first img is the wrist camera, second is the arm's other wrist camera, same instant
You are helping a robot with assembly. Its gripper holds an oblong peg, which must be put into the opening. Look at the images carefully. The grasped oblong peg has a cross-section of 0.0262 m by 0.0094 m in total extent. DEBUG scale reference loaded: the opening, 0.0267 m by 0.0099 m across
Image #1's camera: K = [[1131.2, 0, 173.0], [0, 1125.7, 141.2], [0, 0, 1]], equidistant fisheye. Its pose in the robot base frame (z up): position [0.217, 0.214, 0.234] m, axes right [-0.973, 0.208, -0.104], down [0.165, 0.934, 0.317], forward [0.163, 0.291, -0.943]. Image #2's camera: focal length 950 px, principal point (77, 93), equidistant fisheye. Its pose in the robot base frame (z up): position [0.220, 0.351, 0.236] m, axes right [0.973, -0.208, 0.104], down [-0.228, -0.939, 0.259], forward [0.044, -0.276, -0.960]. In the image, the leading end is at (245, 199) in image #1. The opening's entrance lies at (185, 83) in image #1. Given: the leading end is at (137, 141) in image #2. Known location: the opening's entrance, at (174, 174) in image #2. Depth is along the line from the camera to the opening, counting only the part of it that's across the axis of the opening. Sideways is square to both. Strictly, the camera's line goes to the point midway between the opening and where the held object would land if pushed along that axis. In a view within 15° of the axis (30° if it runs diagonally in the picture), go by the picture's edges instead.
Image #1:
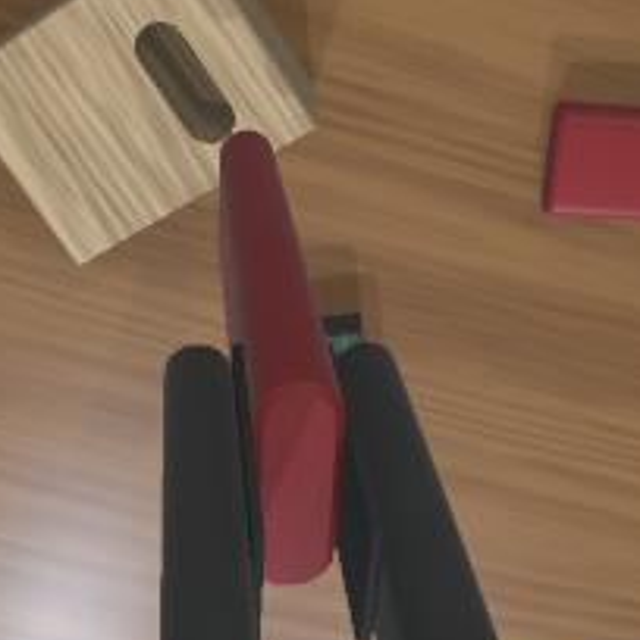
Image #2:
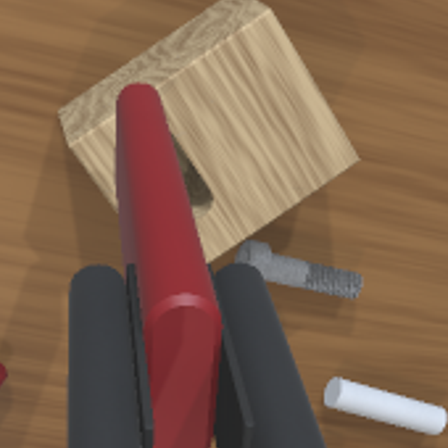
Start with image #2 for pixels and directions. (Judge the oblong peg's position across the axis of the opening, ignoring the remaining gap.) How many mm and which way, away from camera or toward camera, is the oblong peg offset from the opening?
19 mm toward the camera.
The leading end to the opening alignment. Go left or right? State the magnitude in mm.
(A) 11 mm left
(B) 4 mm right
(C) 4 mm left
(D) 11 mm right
B
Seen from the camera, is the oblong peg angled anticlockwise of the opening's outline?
No
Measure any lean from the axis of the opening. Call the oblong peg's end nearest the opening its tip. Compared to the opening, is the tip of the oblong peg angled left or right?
Right.
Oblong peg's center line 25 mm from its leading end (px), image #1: (254, 253)
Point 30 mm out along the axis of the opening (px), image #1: (167, 132)
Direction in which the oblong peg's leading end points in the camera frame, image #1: [0.00, -0.29, 0.96]
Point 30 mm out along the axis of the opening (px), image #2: (203, 223)
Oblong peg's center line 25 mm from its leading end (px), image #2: (145, 186)
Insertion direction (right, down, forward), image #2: [-0.10, -0.26, 0.96]
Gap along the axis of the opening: 20 mm
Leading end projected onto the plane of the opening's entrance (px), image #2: (123, 114)
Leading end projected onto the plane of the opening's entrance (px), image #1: (249, 161)
